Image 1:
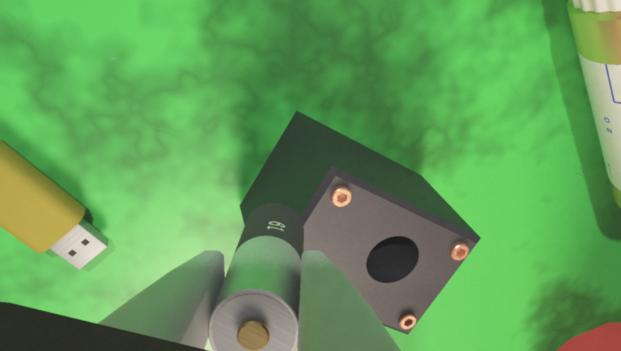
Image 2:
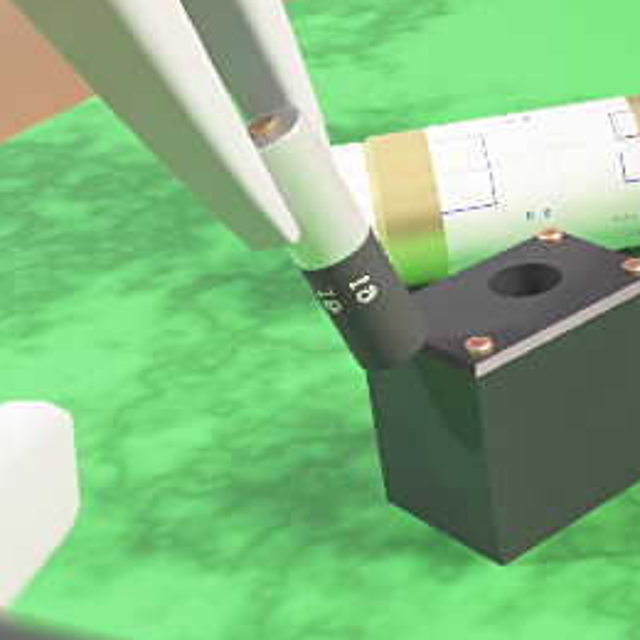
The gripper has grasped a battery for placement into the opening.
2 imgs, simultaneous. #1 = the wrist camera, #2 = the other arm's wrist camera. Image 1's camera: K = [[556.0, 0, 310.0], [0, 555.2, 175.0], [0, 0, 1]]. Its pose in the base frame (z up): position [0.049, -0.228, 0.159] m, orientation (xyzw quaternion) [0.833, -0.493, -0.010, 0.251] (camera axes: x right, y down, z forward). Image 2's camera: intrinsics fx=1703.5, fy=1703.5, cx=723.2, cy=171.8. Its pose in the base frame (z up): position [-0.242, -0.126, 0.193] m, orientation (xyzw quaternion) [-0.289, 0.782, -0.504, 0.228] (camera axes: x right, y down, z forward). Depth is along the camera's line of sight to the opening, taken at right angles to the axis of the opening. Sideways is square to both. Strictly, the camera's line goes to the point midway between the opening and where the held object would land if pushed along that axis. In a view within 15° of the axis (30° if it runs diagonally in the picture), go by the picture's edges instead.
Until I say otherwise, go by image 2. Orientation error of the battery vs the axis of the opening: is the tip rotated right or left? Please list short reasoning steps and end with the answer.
Tip at (393, 345)
50 mm back along its center line: (264, 129)
If it were straight, that would be at (352, 91)
The difference has a component of 90.9 px left
At about 6.0 px/mm, that's 90.9 / 6.0 = 15.2 mm
Its tail end leans asin(15.2 / 50) = 18° that way, so its tip points right
=> right
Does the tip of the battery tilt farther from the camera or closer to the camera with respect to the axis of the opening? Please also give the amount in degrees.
farther, 7 degrees
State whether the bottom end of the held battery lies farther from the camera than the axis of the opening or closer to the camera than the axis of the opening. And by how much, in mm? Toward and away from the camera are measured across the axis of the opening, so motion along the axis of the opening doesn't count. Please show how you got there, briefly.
Image 2: tip at (393, 345), opening at (525, 280)
Image 1: tip at (274, 231), opening at (392, 260)
Let g be the gap along the axis, d the offset away from image 2's camera, and s the offset to the right in image 2
s ≈ -26.4 mm
In image 2 it looks -8.9 mm out along the axis: 0.9 g + 0.44 d + 0.02 s = -8.9
In image 1 it looks -20.2 mm across the axis (right is positive): 0.99 d - 0.13 s = -20.2
Solving: g = 2.4 mm, d = -23.9 mm
=> closer, 23.9 mm
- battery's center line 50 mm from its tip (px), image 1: (253, 333)
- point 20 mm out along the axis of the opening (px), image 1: (423, 307)
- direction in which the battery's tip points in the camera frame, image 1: [0.00, -0.22, 0.98]
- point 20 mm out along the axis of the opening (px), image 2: (513, 188)
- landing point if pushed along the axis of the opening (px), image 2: (395, 356)
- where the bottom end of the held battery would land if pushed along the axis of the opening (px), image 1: (272, 226)
